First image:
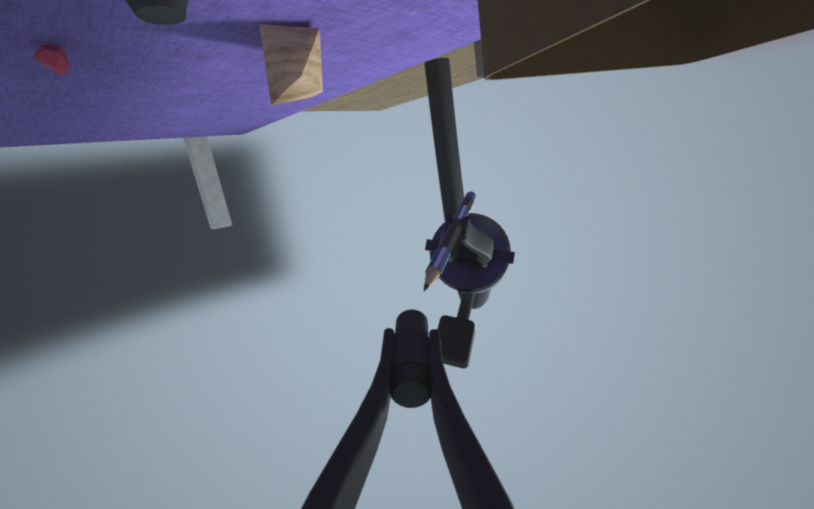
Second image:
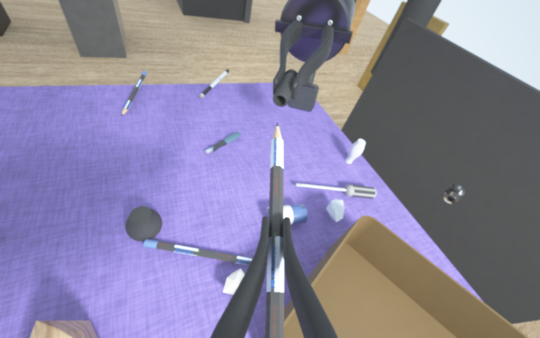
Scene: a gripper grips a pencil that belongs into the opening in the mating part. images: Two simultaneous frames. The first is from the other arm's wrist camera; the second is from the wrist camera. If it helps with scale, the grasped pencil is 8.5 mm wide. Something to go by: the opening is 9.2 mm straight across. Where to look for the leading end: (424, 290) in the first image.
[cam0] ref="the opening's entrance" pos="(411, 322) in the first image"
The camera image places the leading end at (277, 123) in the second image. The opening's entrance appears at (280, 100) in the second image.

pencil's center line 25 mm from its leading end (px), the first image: (436, 265)
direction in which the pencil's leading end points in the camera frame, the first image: [-0.30, 0.45, -0.84]
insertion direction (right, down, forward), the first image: [-0.02, 0.39, -0.92]
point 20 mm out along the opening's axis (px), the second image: (272, 116)
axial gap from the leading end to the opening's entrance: 25.5 mm
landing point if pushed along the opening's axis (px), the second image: (286, 102)
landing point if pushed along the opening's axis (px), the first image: (425, 322)

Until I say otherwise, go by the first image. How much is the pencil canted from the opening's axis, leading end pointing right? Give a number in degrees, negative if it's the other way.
-17

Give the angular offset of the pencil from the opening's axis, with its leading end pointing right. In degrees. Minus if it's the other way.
-17

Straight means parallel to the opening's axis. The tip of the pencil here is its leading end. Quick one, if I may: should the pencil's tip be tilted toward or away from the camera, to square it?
Toward

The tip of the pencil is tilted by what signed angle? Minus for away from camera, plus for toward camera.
-4°
